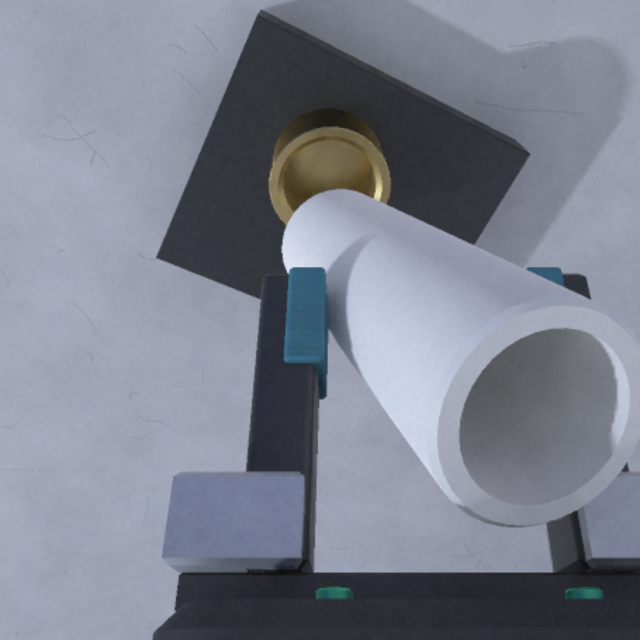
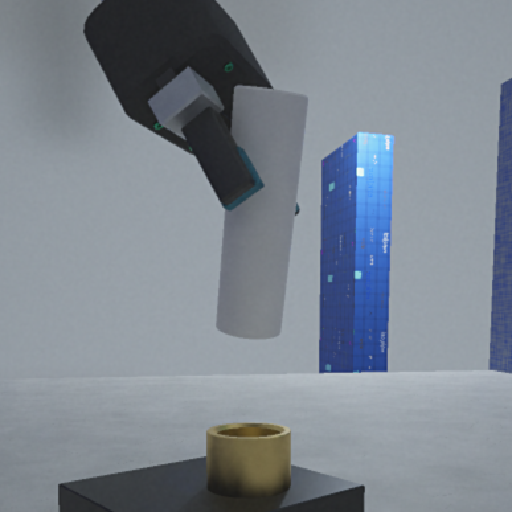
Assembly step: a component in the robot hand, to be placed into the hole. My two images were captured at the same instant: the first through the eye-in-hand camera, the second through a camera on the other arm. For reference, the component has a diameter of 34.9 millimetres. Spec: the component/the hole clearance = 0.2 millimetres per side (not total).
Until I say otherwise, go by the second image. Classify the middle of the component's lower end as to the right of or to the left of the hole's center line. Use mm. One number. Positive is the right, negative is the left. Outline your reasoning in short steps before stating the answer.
Tip at (248, 328), hole at (249, 429)
Gap along the axis ≈ 55.1 mm
Pushed straight in, it lands at (248, 430)
Its miss has a component of 0.9 px to the left
Scale that way ≈ 1.85 px/mm
Offset = 0.9 / 1.85 = 0.5 mm
So: -0.5
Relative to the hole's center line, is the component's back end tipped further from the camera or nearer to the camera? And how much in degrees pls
16° nearer
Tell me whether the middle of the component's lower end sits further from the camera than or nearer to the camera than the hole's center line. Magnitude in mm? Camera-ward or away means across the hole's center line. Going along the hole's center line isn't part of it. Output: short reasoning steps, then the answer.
The second image: tip at (248, 328), hole at (249, 429)
The first image: tip at (339, 246), hole at (330, 187)
Let g be the gap along the axis, d the offset away from the second image's camera, and s the offset to the right in the second image
s ≈ -0.5 mm
In the second image it looks 53.9 mm out along the axis: 0.98 g + 0.19 d = 53.9
In the first image it looks 1.2 mm across the axis (right is positive): -0.93 d - 0.36 s = 1.2
Solving: g = 55.2 mm, d = -1.1 mm
So: 1.1 mm nearer
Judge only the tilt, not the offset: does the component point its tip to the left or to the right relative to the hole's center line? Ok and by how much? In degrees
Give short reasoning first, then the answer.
Tip at (248, 328)
50 mm back along its center line: (257, 234)
If it were straight, that would be at (248, 233)
The difference has a component of 8.8 px to the right
At about 1.95 px/mm, that's 8.8 / 1.95 = 4.5 mm
Its back end leans asin(4.5 / 50) = 5° that way, so its tip points to the left
So: 5° left
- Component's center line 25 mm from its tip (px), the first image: (362, 265)
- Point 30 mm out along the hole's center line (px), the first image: (332, 216)
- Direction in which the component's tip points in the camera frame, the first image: [-0.27, -0.22, 0.94]
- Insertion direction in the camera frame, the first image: [-0.06, -0.43, 0.90]
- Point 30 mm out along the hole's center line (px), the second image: (249, 375)
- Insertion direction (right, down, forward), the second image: [-0.01, 0.99, 0.10]
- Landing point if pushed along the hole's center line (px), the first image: (333, 187)
